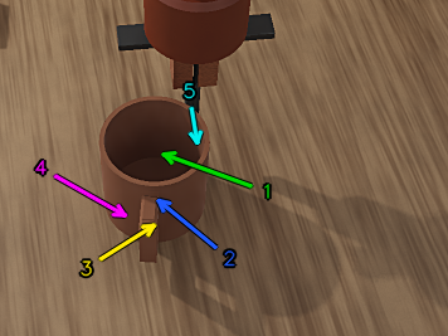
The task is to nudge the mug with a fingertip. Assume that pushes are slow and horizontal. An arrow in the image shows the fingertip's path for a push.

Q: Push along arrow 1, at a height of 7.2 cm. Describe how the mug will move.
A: It slides along with almost no turn.

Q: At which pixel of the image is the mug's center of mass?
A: (154, 181)

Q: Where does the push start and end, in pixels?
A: From (250, 185) to (163, 154)
